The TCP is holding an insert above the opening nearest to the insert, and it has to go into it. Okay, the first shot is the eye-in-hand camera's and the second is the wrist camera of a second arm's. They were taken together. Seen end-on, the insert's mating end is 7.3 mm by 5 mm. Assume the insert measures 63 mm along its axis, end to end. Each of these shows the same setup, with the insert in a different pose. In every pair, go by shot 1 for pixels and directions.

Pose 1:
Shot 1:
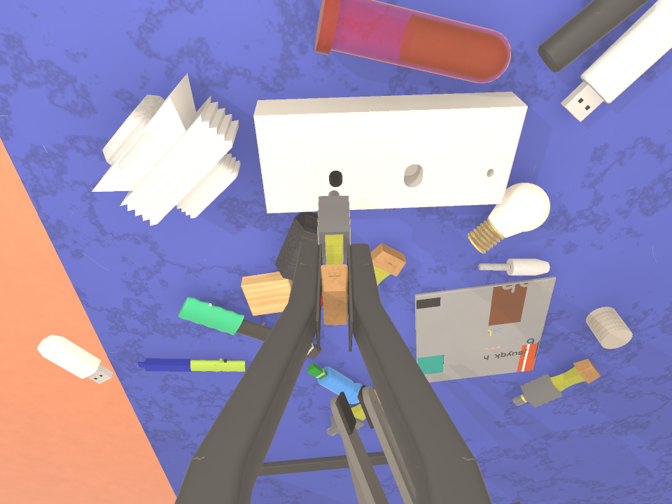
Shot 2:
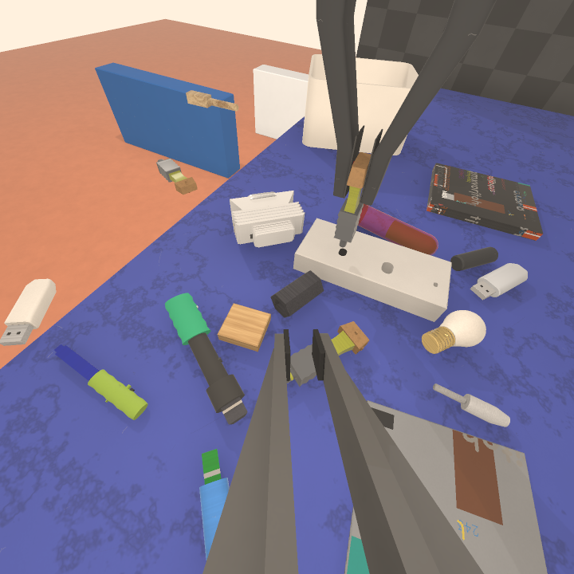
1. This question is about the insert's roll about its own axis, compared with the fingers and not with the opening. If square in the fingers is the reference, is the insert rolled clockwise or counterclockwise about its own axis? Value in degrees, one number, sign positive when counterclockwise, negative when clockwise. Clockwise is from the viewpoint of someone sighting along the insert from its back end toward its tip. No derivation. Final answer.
2

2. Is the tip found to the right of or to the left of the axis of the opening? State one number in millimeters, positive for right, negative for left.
-1.5

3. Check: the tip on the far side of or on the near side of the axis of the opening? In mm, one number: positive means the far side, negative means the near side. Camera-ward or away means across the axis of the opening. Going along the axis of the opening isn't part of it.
2.9

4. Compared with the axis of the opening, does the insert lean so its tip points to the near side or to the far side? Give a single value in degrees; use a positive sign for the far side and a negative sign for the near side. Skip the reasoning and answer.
-2
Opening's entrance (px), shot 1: (335, 178)

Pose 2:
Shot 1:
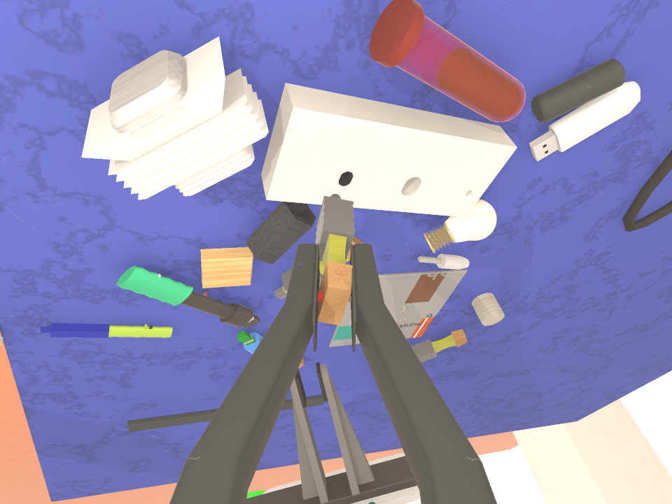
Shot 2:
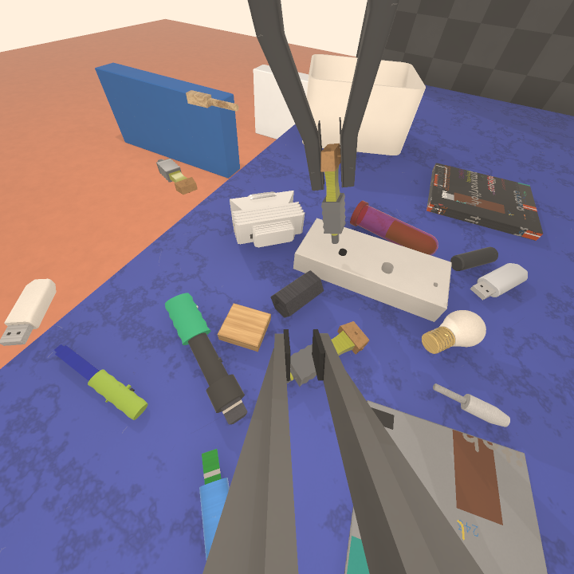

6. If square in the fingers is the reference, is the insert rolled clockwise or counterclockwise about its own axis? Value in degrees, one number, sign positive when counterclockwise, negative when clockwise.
-13

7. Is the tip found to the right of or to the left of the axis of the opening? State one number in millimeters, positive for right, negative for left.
-7.8

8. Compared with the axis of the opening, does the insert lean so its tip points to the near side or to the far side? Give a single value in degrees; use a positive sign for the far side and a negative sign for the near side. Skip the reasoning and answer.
15
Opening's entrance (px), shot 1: (345, 178)

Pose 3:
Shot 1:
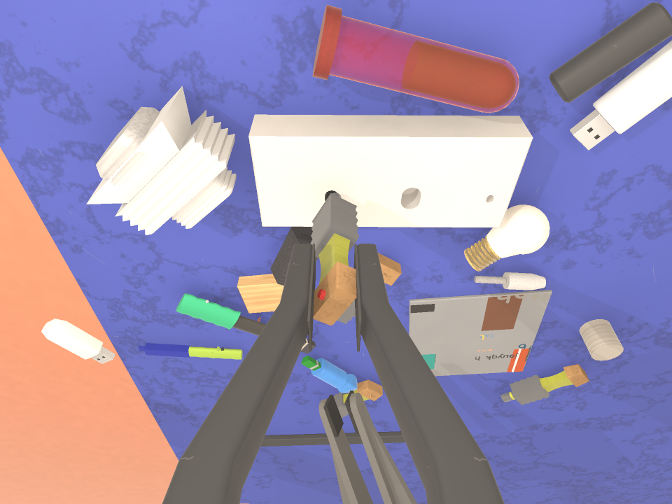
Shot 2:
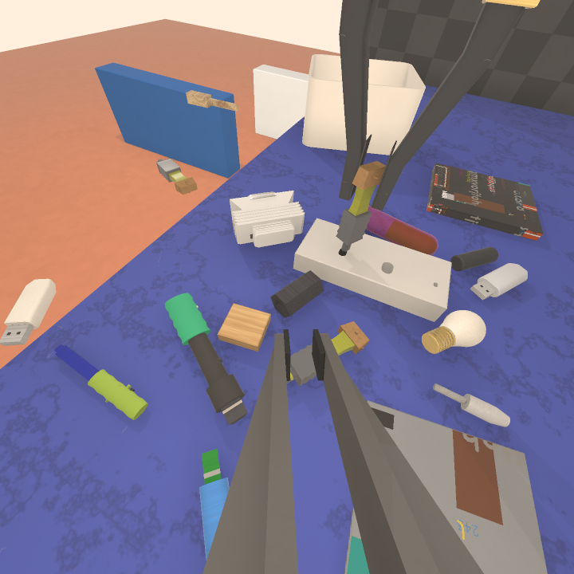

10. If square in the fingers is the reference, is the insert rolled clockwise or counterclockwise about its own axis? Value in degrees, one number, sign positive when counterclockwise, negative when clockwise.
-30

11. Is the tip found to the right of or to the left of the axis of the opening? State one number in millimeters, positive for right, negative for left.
1.1

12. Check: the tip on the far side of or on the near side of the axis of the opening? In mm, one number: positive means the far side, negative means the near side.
-1.5

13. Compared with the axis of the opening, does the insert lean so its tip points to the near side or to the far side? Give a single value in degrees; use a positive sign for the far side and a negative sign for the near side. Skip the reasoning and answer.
5
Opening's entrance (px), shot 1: (331, 198)

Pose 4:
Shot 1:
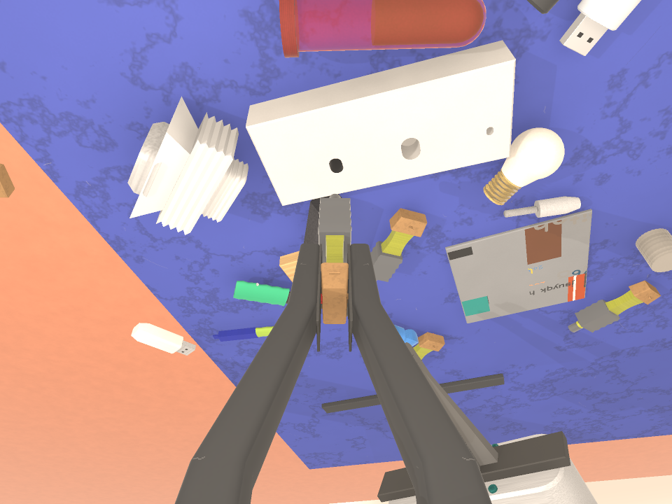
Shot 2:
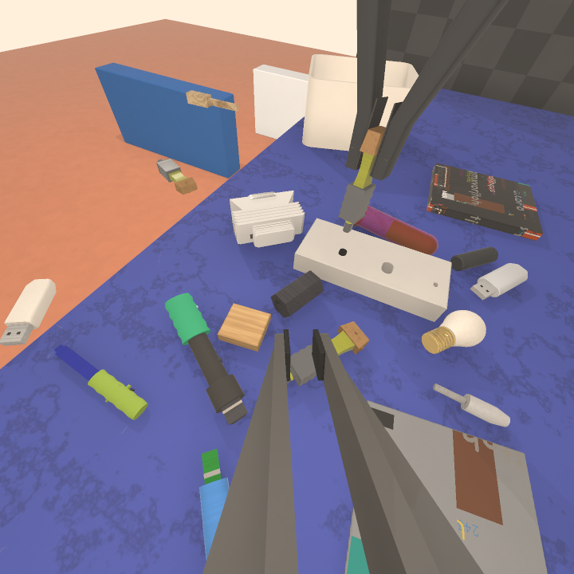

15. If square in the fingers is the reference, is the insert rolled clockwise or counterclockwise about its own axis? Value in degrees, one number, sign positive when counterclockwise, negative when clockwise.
0

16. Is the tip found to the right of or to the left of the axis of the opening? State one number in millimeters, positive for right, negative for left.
-1.2

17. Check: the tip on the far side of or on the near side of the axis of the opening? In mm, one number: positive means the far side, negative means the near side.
1.7

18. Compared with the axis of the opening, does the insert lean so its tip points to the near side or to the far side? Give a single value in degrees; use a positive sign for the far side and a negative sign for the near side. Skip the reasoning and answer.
9
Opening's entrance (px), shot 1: (336, 165)

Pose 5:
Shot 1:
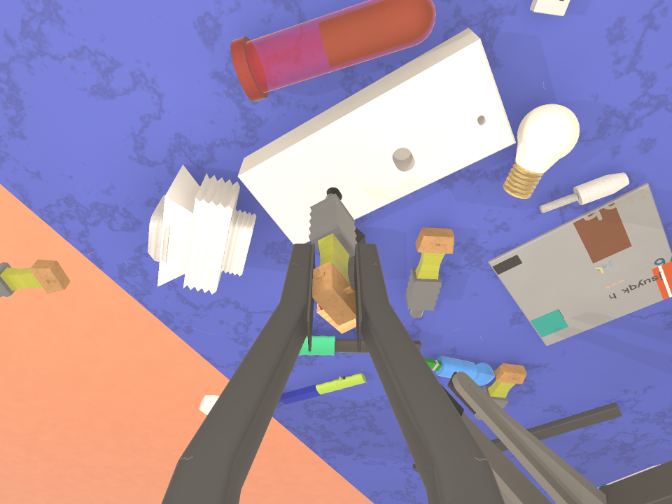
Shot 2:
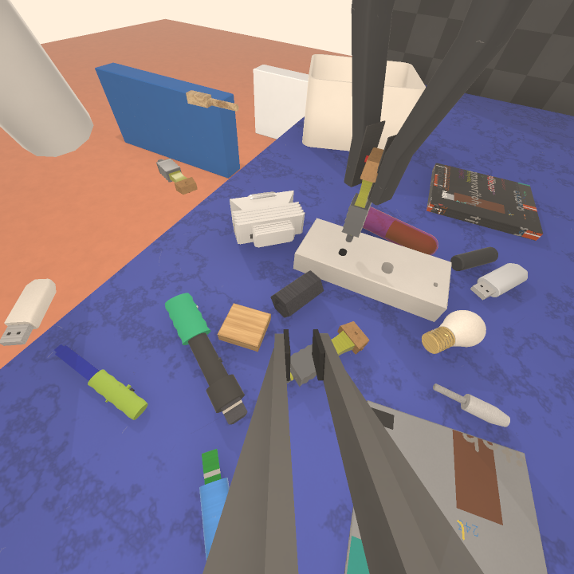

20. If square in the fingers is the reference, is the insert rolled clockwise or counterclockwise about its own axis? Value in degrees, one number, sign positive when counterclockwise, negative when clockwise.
31

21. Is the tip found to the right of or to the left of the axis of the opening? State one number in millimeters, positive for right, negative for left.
-0.8

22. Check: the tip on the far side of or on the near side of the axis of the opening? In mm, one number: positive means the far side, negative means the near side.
-4.0

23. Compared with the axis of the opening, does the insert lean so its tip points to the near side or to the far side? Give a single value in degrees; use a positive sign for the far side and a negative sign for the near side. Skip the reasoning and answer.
0
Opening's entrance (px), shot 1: (334, 194)

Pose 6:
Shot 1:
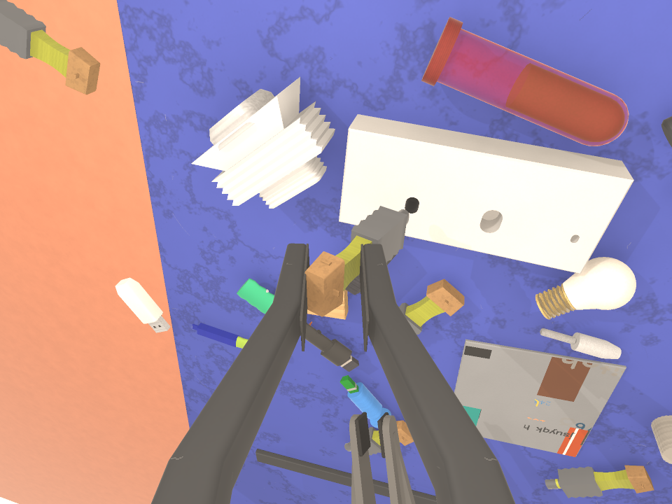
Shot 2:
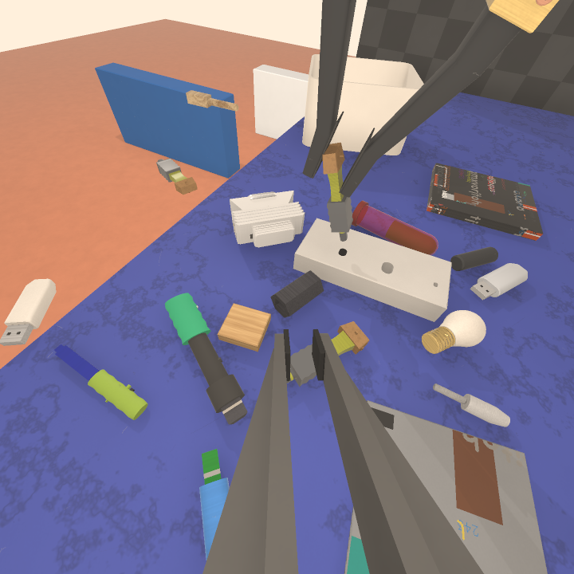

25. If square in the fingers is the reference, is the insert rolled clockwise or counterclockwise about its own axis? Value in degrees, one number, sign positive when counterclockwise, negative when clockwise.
-2

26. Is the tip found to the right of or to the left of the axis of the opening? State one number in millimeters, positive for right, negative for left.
-2.2

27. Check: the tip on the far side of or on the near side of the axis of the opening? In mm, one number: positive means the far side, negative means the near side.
-0.9

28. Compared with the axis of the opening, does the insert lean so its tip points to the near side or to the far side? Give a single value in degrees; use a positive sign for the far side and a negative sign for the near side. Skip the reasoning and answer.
1
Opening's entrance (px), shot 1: (411, 205)
